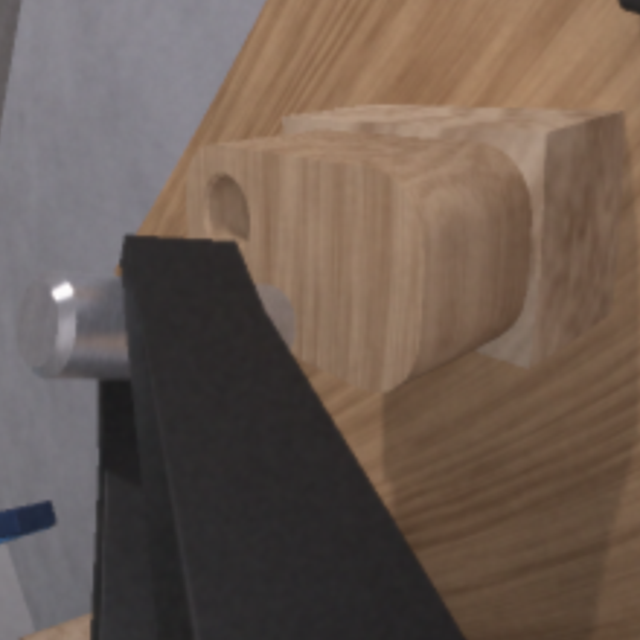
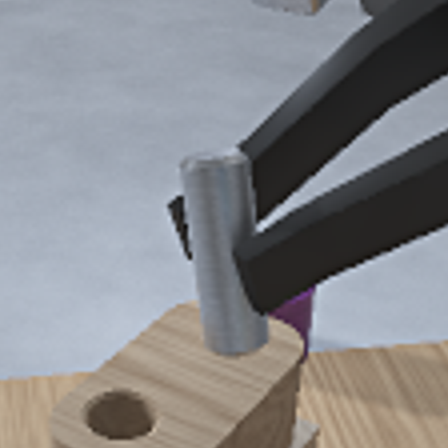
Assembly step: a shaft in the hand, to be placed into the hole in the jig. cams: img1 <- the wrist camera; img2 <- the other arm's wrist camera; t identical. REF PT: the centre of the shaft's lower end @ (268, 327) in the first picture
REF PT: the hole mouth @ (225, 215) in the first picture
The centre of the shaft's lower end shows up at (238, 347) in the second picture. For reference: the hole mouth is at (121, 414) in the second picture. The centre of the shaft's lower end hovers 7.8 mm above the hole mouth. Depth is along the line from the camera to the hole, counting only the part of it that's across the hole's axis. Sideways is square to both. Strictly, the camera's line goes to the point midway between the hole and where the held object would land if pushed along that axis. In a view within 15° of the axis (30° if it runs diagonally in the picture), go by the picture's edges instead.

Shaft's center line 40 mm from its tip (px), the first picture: (51, 324)
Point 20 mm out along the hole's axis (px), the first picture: (131, 232)
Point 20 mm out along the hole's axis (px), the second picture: (120, 335)
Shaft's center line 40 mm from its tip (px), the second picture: (214, 165)
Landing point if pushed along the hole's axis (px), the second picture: (236, 377)
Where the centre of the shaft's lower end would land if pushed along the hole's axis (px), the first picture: (306, 316)

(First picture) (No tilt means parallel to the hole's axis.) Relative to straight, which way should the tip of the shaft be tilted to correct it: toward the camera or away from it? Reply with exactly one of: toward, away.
toward

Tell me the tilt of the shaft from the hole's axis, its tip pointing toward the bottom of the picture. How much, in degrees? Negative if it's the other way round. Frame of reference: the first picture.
12

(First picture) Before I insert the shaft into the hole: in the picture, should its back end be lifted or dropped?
Dropped

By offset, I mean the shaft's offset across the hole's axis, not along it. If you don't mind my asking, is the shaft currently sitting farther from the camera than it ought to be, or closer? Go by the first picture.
closer

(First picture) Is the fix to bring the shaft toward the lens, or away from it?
Away from the lens, 18.6 mm.

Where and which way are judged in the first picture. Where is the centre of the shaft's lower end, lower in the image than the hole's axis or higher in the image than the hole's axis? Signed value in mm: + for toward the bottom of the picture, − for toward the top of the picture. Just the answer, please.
21.3

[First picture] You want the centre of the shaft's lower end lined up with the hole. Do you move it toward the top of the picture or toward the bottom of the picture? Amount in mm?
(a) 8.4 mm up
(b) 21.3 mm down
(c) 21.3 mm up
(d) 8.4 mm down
c

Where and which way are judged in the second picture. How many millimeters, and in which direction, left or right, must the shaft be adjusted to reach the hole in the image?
24.2 mm, left
